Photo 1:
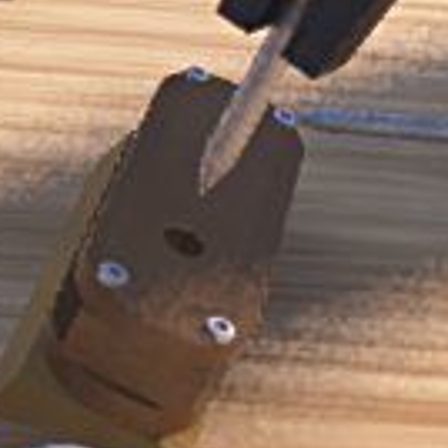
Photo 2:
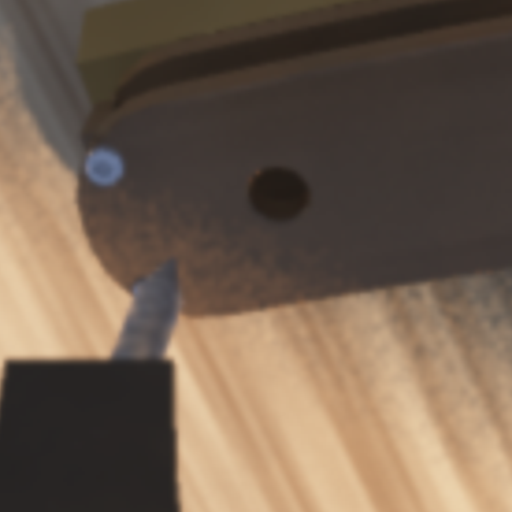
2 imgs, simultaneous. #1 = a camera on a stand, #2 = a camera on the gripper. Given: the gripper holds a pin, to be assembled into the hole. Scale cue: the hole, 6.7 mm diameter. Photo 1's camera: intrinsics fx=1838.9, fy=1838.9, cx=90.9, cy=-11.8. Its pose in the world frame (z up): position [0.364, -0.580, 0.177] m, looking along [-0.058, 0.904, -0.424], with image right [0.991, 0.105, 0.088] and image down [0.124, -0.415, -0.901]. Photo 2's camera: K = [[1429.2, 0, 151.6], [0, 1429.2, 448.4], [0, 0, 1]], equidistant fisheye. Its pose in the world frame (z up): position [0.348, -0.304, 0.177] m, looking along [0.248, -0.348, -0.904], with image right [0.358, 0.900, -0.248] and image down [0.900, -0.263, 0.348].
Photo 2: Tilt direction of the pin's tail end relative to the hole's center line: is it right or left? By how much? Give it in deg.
Left, 1.9 degrees
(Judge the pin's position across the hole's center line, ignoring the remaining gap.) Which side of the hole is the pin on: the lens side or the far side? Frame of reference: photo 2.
the far side
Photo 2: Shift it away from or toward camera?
Toward
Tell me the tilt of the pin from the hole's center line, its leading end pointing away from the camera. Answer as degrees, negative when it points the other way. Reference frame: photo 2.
-0.6
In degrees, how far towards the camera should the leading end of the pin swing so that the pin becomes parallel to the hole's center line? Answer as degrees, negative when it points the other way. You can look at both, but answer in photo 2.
-0.6
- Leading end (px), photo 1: [199, 193]
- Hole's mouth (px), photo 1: [185, 240]
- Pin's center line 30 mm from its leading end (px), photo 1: [286, 34]
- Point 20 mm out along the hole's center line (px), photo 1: [239, 142]
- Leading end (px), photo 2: [172, 260]
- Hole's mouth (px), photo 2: [278, 195]
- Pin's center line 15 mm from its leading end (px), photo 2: [143, 341]
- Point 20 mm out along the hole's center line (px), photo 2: [260, 291]
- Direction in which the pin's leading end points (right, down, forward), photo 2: [0.19, -0.62, 0.76]
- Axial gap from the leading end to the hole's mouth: 14.5 mm
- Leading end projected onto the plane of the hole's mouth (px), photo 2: [191, 194]
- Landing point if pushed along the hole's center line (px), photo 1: [159, 266]
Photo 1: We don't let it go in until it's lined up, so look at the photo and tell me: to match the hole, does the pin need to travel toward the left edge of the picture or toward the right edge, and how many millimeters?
Toward the right edge, 1.5 mm
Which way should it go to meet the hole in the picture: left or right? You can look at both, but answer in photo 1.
Right
